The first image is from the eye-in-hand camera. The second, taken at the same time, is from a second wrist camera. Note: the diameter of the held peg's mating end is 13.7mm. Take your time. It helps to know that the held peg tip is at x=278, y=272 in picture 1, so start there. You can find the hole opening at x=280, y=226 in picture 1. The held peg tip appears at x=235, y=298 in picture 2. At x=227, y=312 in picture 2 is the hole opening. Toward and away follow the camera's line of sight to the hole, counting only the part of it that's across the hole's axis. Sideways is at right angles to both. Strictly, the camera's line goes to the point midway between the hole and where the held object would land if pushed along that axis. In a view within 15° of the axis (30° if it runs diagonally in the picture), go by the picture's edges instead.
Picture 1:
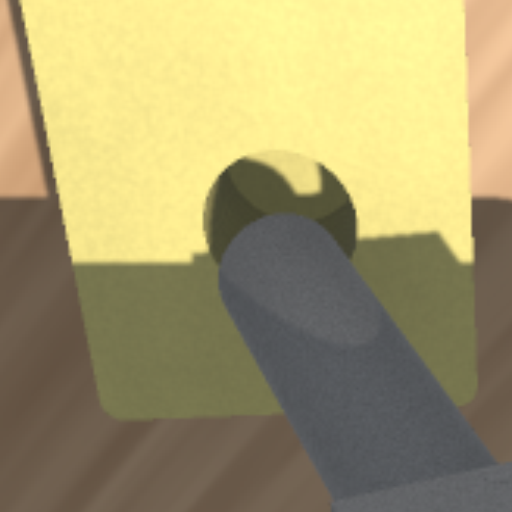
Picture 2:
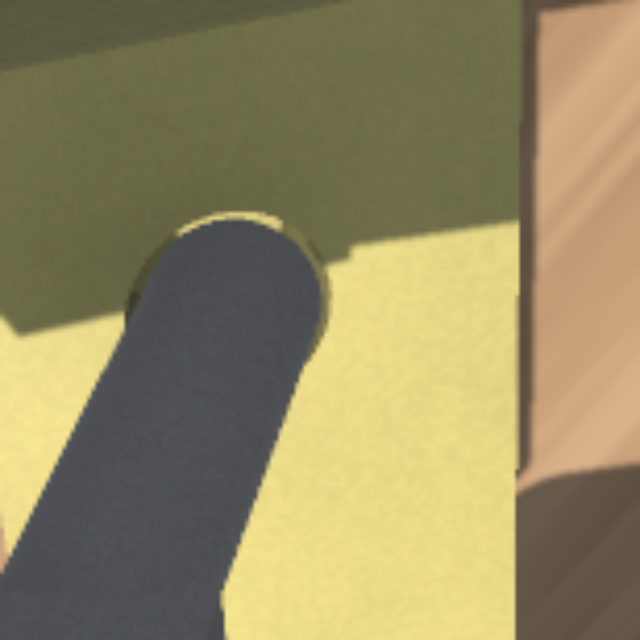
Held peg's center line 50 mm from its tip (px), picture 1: x=428, y=505
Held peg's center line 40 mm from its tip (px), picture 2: x=125, y=554
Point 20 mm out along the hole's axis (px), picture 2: x=268, y=421
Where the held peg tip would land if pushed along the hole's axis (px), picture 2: x=227, y=275
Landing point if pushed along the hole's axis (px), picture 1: x=282, y=255
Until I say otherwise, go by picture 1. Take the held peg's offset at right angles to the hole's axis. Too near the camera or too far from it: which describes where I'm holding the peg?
Too far from it.
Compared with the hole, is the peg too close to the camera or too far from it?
Too far
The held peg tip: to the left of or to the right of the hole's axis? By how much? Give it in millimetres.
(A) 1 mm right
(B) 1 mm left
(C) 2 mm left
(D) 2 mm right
A
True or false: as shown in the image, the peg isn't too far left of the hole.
True
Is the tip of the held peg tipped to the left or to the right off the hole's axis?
Left
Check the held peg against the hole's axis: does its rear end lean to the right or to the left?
Right
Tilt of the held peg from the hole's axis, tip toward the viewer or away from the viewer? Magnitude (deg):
Away, 5 deg
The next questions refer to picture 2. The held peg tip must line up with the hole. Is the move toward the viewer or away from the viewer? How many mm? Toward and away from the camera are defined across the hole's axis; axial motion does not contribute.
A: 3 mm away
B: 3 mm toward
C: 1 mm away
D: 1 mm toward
A
